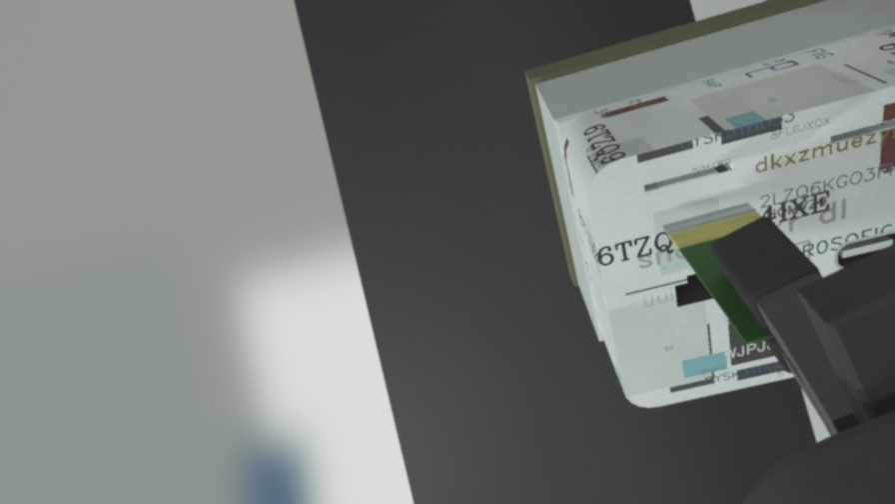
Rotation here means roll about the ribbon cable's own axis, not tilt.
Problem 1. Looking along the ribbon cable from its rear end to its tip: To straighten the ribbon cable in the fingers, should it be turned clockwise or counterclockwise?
Counterclockwise
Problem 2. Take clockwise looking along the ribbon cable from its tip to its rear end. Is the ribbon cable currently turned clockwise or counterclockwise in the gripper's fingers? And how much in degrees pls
Counterclockwise, 18°
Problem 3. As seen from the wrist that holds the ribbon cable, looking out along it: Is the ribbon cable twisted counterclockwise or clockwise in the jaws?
Clockwise
